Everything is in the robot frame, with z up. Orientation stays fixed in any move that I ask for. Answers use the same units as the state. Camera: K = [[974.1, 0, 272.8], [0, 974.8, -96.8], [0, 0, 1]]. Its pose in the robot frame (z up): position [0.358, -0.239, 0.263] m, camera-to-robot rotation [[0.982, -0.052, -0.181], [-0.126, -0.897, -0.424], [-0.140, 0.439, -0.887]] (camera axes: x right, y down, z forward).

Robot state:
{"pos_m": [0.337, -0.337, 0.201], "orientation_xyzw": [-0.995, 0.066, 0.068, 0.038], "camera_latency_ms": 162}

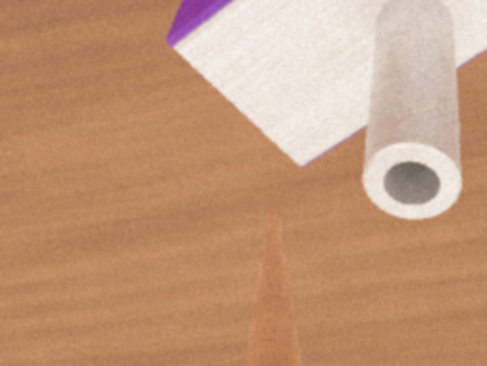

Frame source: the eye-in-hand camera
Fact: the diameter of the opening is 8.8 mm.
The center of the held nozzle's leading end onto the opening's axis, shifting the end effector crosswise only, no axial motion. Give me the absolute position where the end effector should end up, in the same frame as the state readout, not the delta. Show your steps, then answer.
Now at [0.337, -0.337, 0.201]
Move by [0.022, 0.004, 0.000]
x: 0.337 + 0.022 = 0.359
y: -0.337 + 0.004 = -0.333
z: 0.201 + 0.000 = 0.201
Final answer: [0.359, -0.333, 0.201]
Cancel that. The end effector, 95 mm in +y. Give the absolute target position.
[0.337, -0.242, 0.201]
